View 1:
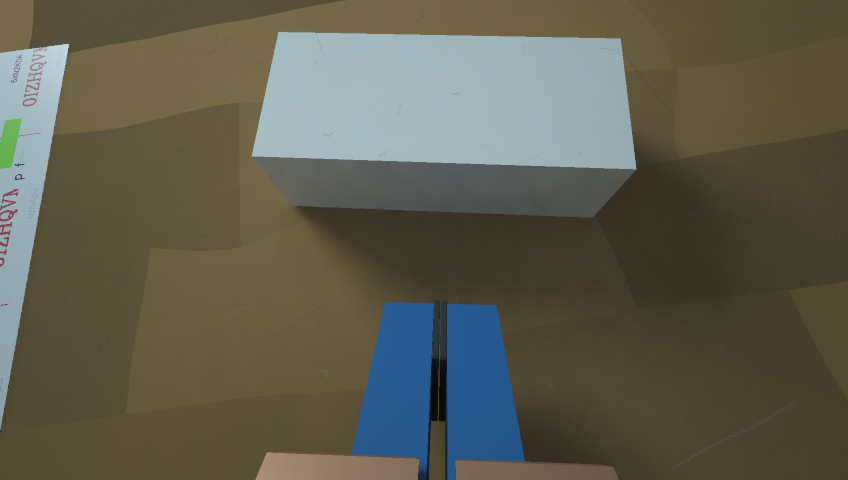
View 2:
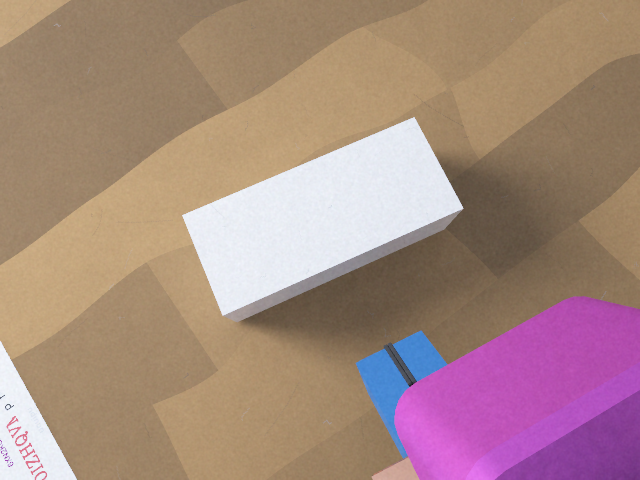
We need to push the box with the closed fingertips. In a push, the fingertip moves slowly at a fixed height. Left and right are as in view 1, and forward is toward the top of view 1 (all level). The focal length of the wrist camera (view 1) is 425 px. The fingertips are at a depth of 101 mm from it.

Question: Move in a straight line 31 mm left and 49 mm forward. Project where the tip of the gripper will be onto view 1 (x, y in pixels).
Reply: [327, 150]

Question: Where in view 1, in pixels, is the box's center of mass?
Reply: [442, 129]

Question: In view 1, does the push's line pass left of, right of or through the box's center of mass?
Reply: Left of it

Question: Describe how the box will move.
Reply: It slides, and turns clockwise by about 20° (seen from above).
